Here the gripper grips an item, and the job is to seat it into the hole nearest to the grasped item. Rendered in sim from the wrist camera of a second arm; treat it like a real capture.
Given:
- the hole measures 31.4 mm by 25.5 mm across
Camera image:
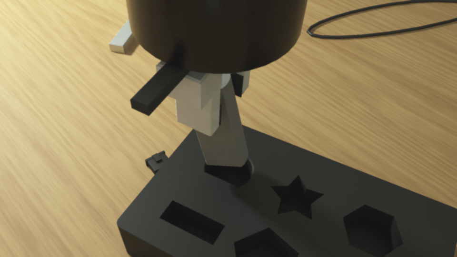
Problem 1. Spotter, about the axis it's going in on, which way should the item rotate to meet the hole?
Clockwise
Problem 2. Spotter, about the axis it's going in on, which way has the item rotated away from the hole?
Counterclockwise
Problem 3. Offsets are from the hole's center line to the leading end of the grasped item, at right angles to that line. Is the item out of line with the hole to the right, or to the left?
left
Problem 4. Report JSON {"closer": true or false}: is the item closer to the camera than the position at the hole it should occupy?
{"closer": true}
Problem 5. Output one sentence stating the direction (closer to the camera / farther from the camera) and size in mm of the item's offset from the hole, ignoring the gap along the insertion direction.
The item is 2.7 mm closer to the camera.
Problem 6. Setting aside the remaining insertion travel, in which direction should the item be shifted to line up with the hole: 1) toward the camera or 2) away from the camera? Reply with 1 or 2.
2
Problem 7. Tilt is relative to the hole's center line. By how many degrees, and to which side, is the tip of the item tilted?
11° to the right
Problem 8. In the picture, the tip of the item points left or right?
right
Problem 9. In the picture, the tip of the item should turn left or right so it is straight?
left
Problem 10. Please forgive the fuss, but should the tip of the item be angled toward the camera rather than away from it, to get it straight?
No
